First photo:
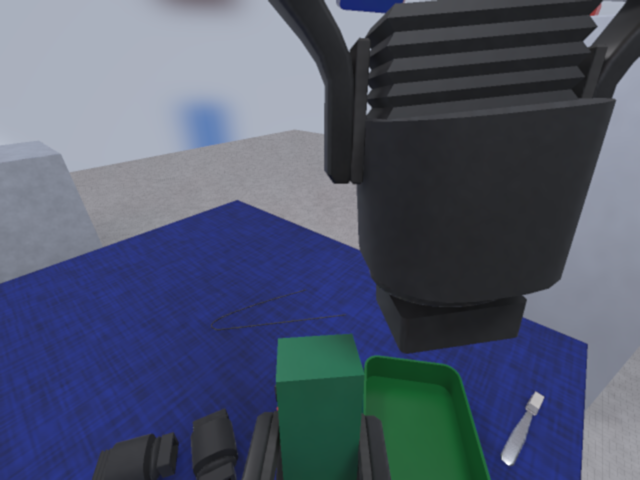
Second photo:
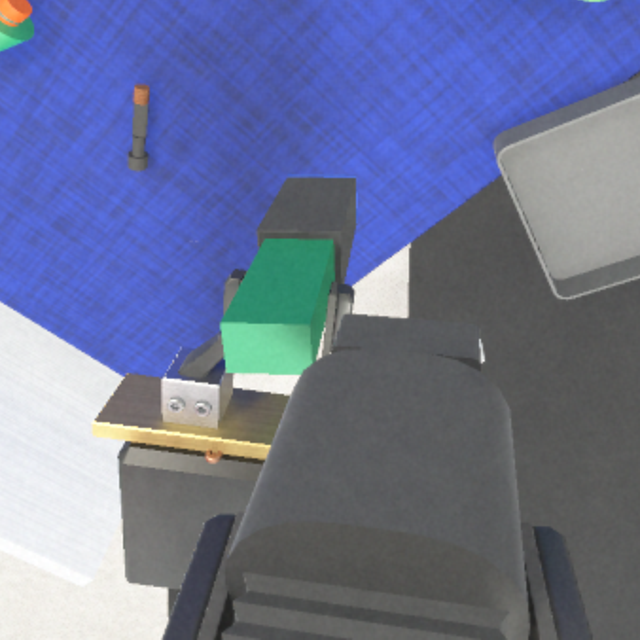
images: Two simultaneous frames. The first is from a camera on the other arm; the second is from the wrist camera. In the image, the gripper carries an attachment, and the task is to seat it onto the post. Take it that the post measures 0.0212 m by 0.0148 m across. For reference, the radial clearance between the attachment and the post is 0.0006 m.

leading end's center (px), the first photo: [438, 315]
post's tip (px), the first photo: [318, 355]
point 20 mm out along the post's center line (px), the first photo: [317, 289]
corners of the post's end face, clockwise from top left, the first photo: [278, 338], [352, 333], [364, 374], [275, 382]
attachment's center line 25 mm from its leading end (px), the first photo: [447, 232]
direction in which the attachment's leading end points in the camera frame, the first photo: [0.09, 0.90, 0.42]
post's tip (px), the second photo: [267, 349]
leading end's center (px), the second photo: [409, 360]
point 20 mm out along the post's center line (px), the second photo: [243, 412]
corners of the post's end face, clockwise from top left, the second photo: [220, 322], [309, 324], [312, 375], [226, 373]
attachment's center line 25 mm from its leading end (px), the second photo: [395, 456]
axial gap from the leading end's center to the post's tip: 7 mm
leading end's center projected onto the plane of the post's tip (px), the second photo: [409, 339]
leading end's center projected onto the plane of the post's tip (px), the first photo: [434, 336]

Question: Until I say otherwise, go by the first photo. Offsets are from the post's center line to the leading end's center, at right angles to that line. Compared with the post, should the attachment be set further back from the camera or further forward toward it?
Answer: Further forward

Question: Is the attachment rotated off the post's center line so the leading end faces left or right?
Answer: right

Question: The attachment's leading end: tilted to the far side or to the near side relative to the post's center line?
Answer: far side

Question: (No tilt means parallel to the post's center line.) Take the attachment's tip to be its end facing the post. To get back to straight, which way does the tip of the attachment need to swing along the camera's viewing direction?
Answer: Toward the camera
